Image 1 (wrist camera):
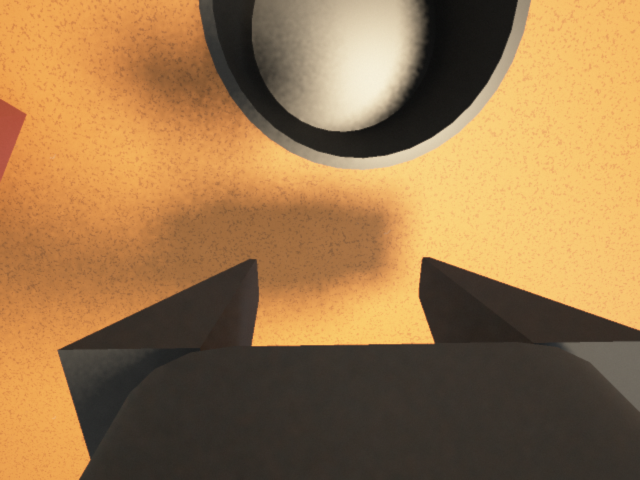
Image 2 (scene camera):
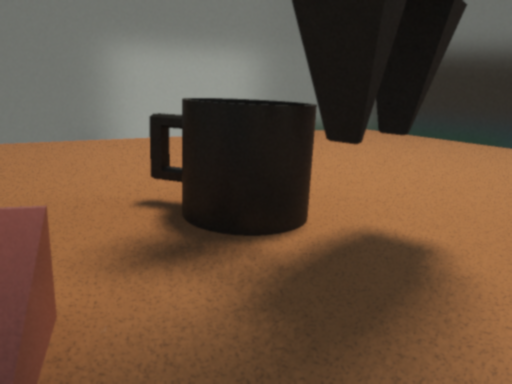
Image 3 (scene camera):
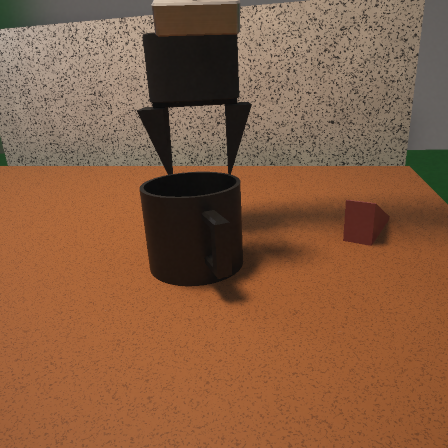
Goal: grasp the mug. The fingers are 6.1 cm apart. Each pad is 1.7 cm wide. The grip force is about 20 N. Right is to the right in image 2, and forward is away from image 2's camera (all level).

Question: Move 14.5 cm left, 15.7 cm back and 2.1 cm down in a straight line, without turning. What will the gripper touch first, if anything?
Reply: Nothing
